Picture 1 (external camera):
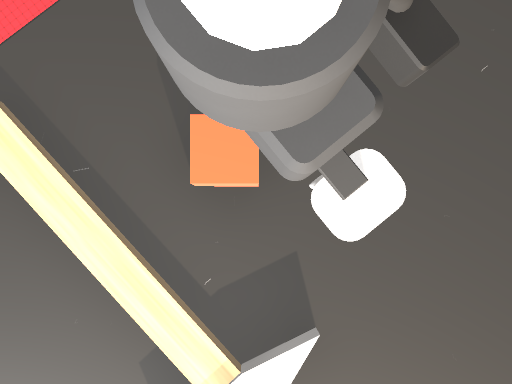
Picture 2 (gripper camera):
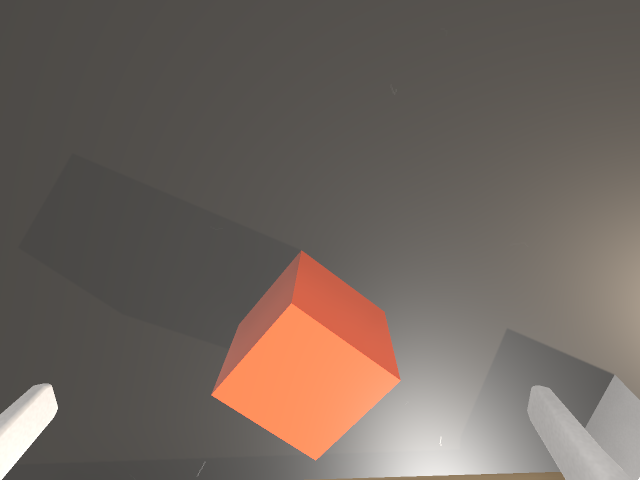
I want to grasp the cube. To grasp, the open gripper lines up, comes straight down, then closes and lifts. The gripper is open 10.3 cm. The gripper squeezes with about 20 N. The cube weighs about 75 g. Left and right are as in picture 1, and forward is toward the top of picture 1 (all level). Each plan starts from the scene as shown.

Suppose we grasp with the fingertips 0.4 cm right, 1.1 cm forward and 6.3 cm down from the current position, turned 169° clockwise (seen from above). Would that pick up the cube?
No.

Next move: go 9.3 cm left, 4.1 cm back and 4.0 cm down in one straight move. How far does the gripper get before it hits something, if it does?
All the way

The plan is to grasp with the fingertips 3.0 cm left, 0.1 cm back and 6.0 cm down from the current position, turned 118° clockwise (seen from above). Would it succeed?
Yes.

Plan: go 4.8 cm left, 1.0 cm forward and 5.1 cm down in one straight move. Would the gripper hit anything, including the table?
Yes.
